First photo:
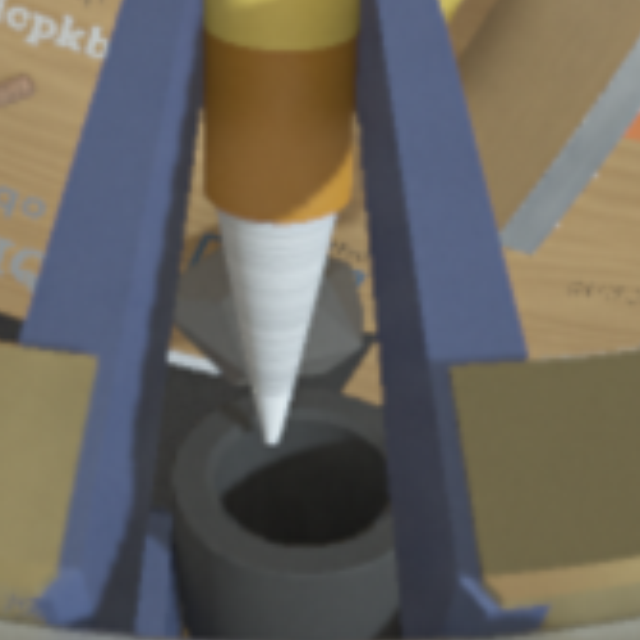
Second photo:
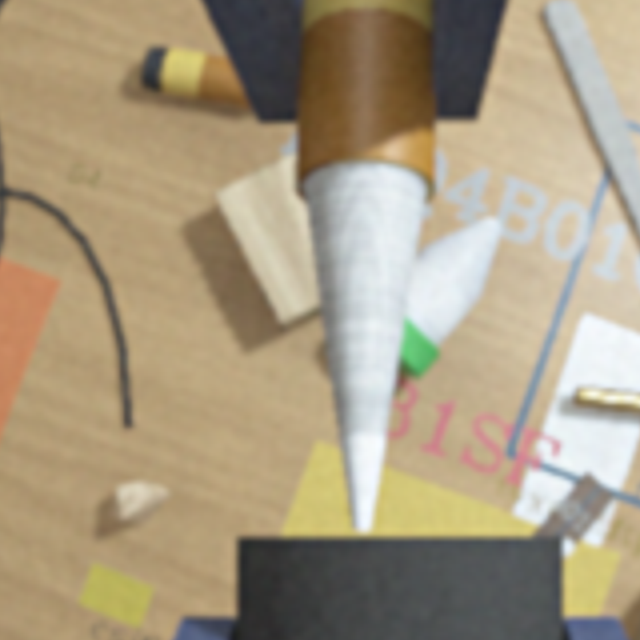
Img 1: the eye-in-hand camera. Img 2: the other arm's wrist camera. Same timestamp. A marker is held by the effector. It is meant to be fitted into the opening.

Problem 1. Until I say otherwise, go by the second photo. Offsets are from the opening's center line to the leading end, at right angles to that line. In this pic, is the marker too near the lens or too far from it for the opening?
Too far
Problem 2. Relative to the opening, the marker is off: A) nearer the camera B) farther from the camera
B
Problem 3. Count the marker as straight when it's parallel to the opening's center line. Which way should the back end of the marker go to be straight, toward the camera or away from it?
Toward the camera, by 6°.
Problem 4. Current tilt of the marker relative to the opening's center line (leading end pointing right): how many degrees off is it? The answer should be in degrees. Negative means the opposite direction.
0
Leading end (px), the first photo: (271, 439)
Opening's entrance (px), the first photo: (304, 474)
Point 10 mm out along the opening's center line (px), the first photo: (306, 428)
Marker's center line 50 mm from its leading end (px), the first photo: (278, 125)
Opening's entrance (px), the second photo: (400, 536)
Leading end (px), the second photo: (361, 530)
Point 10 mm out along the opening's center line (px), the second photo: (400, 443)
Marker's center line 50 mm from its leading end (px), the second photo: (365, 129)
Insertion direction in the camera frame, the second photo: [0.00, 0.99, -0.13]
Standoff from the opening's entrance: 1 mm
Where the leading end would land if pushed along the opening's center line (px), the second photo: (361, 536)
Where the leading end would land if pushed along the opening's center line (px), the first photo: (271, 442)
